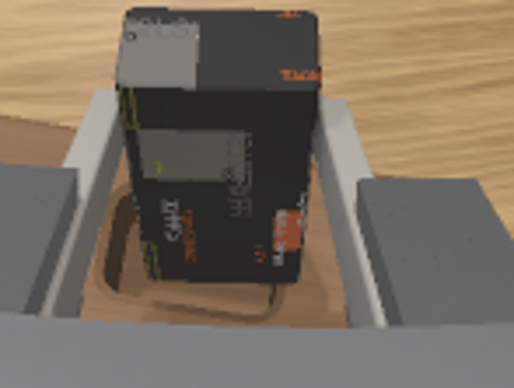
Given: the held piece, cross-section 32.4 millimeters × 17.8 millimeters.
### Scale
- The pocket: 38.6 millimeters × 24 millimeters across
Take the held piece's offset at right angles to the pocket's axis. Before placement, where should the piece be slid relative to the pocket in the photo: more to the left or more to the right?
It should be slid more to the left.
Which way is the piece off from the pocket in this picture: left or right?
right
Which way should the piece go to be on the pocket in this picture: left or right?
left
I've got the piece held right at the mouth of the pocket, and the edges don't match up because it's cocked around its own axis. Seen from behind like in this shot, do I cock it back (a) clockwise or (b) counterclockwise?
a
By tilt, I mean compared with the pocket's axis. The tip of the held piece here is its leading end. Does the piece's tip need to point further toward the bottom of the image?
No
